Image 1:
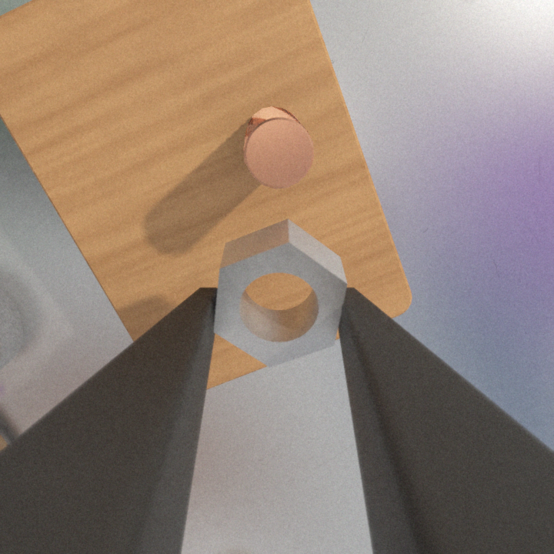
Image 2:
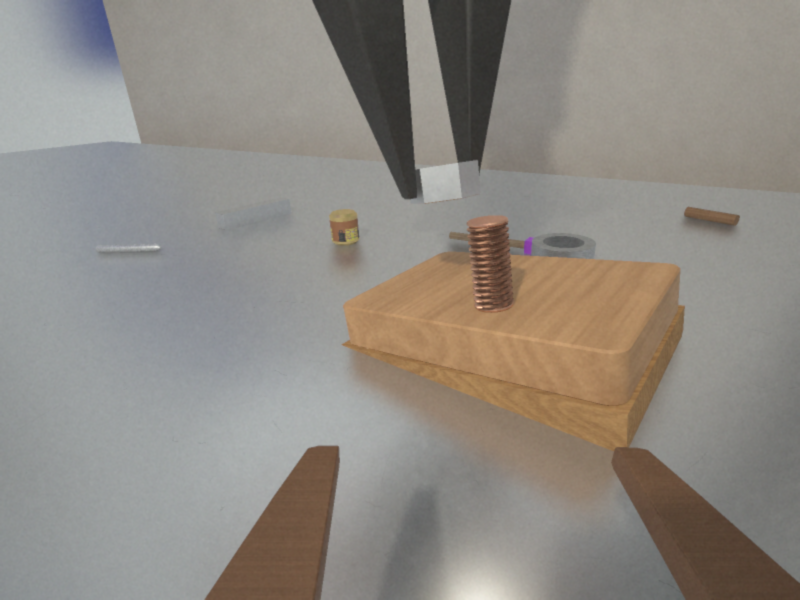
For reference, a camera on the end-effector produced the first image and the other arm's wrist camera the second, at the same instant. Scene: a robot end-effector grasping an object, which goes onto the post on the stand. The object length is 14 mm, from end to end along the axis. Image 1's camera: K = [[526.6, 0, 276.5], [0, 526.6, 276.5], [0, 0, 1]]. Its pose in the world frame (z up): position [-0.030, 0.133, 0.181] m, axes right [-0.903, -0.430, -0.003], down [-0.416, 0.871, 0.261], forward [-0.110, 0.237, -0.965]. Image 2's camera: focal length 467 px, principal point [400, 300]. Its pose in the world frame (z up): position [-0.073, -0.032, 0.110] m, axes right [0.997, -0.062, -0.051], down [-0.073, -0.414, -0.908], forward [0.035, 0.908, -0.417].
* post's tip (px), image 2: [486, 219]
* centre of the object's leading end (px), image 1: [278, 279]
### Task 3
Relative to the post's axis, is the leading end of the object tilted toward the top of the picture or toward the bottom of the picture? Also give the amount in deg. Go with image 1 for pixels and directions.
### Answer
5 deg up
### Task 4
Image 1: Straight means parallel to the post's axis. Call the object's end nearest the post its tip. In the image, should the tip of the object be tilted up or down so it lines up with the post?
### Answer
down
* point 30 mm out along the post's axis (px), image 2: [479, 135]
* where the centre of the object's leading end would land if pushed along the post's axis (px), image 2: [447, 213]
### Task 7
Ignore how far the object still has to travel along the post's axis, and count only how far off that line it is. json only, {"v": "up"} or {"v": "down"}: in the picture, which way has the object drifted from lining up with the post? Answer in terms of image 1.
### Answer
{"v": "down"}
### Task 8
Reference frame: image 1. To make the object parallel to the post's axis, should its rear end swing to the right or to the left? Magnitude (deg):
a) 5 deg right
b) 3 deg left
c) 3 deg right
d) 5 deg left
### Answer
c
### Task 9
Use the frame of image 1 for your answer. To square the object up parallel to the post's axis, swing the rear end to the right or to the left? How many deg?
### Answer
3 deg right
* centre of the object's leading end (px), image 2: [445, 199]
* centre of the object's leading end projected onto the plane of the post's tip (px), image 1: [277, 269]
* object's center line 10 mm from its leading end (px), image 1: [278, 300]
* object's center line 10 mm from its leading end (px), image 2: [442, 174]
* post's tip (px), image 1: [279, 153]
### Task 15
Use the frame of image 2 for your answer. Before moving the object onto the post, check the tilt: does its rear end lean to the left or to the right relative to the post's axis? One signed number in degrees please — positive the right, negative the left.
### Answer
-1
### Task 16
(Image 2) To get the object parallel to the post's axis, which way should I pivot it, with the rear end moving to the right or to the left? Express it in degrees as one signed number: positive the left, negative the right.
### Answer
-1
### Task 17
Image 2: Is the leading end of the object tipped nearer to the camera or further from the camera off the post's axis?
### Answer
nearer
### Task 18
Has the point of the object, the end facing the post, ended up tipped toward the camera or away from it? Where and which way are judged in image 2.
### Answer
Toward the camera
